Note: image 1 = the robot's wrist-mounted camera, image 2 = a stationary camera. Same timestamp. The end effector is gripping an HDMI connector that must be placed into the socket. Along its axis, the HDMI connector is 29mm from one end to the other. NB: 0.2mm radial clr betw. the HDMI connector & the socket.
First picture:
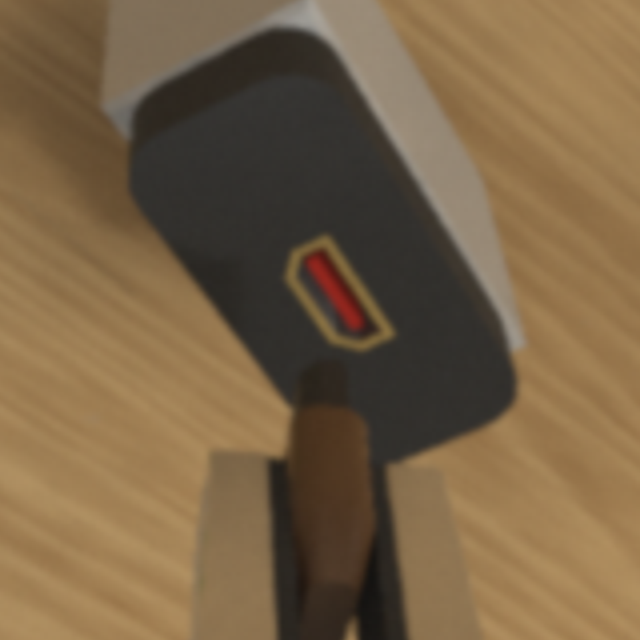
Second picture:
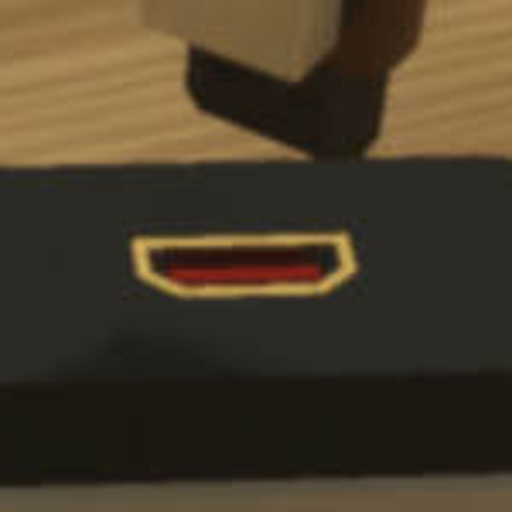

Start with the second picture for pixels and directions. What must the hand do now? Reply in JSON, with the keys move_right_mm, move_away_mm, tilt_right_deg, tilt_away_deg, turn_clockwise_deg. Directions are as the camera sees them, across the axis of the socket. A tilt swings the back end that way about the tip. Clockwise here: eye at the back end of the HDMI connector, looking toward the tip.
{"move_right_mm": -0.7, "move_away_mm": 3.8, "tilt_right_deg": 0, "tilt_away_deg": 2, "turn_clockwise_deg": -37}
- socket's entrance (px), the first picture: [335, 298]
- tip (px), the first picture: [313, 408]
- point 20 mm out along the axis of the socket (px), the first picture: [350, 419]
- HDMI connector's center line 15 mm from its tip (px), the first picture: [319, 514]
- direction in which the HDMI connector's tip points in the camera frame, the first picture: [0.02, -0.61, 0.79]
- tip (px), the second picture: [274, 121]
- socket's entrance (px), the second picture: [245, 265]
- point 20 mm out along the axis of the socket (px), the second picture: [272, 44]
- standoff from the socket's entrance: 16.3 mm
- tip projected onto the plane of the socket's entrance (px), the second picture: [251, 299]
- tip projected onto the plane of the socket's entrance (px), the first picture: [304, 311]
